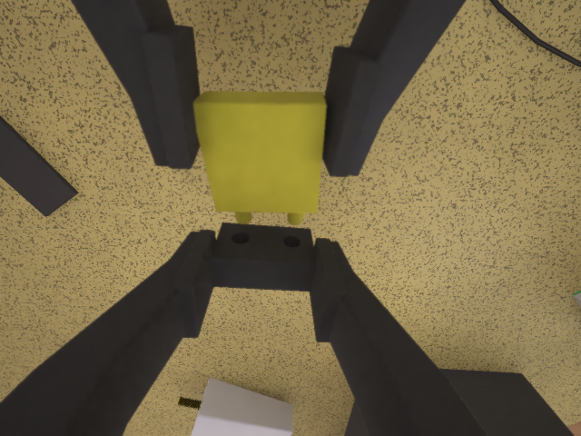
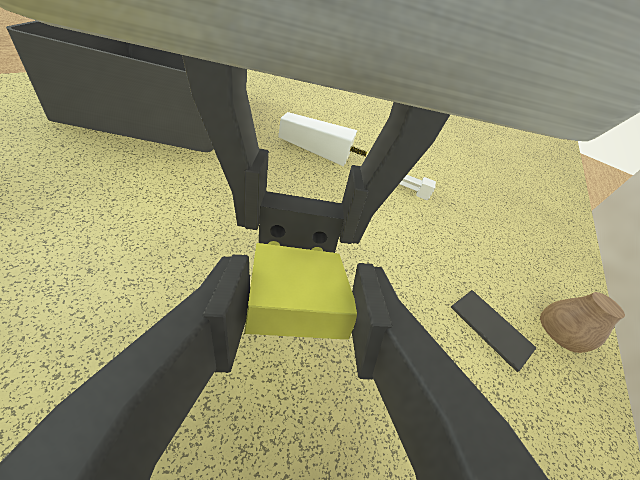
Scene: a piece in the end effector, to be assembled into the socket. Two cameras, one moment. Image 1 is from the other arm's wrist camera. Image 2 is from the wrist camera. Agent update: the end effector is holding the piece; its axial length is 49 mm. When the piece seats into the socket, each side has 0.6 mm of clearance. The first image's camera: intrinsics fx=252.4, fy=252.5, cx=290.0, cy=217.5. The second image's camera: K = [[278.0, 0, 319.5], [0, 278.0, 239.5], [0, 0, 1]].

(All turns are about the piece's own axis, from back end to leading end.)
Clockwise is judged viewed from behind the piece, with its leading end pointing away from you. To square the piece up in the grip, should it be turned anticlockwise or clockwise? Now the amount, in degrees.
8° anticlockwise

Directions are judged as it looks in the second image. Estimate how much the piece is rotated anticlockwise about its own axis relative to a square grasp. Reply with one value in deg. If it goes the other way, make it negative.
-8

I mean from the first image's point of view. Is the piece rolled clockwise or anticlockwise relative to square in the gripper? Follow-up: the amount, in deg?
8° clockwise

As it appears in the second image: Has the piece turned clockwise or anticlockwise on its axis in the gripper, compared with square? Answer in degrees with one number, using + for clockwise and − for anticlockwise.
8
